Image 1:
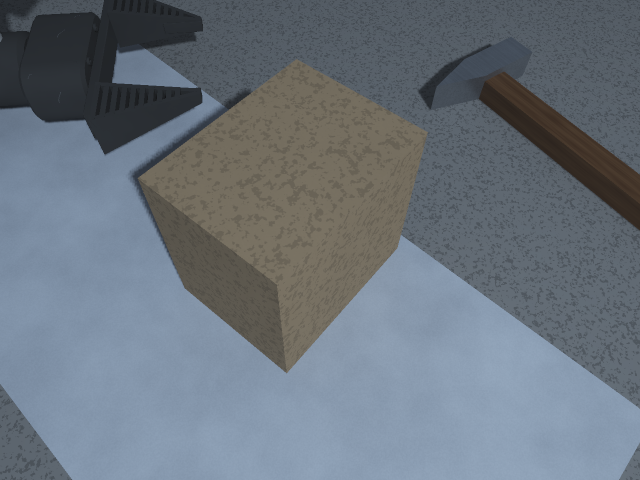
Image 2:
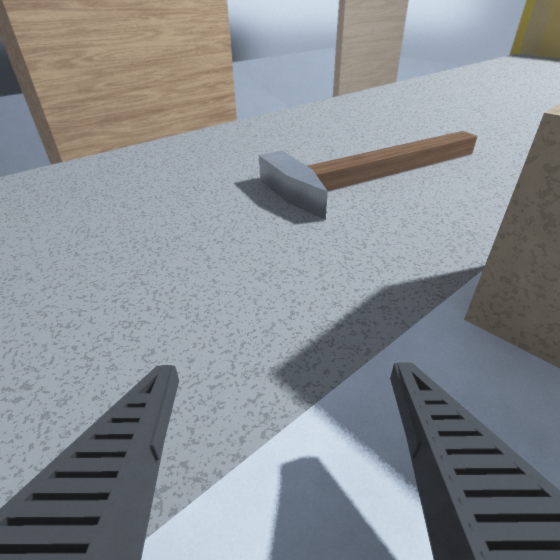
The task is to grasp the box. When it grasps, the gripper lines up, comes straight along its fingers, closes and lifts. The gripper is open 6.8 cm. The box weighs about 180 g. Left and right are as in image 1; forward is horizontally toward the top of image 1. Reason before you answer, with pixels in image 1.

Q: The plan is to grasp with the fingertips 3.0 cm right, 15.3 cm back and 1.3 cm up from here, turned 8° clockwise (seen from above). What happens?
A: Open fingertips: (209, 301) and (227, 184)
Their height above the table: 4.7 cm
Way in: clear.
The fingers overlap it by 2.5 cm from their tips.
They meet a corner or a slope.
That's too steep for friction to hold.
Answer: It slips out as the fingers close.
